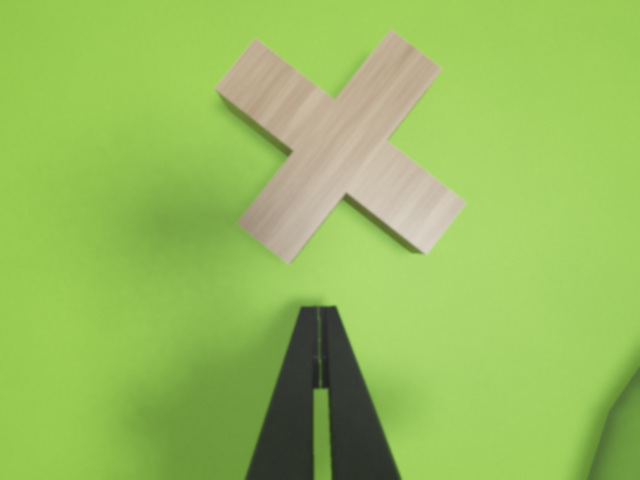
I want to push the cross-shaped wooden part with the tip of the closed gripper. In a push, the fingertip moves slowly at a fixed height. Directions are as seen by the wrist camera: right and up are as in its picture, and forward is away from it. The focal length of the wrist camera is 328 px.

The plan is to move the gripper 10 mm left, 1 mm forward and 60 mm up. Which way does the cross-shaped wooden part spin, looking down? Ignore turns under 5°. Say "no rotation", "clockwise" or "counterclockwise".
clockwise
